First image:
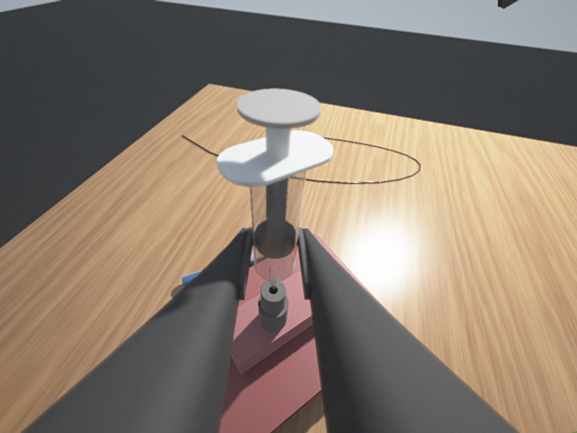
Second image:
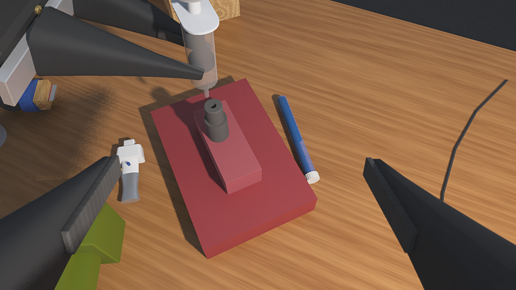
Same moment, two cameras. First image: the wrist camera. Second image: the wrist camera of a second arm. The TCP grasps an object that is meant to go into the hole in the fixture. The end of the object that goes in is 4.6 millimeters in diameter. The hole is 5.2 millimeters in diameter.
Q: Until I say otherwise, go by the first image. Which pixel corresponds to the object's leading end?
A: (273,285)

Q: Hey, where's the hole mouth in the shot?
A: (273,289)

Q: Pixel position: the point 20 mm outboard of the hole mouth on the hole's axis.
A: (273,271)

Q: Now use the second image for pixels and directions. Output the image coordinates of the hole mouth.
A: (213,105)

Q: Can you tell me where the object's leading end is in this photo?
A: (206,95)

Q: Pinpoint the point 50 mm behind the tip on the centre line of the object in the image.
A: (199,45)

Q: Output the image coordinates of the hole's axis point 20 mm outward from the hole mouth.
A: (209,88)

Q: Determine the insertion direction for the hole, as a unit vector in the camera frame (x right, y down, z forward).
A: [0.00, 0.53, 0.85]

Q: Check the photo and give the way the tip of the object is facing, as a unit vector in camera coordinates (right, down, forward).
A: [-0.05, 0.52, 0.86]

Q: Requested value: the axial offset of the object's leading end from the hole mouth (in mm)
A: 11.9 mm

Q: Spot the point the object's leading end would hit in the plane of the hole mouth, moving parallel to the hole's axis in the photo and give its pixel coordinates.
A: (208,105)

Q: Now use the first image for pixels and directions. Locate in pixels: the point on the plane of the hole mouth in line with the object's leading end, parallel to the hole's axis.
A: (273,295)

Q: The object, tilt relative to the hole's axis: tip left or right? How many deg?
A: 0°

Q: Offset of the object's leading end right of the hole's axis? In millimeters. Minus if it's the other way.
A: 0.3

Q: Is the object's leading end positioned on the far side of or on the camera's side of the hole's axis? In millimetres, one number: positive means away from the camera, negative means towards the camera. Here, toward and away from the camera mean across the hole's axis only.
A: -3.5

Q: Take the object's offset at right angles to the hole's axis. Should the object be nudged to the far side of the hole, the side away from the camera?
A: Yes

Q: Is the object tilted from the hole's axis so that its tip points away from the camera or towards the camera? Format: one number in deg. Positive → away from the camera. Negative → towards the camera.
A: -3

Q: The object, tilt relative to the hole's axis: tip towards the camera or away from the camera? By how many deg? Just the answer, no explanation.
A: Towards, 3°
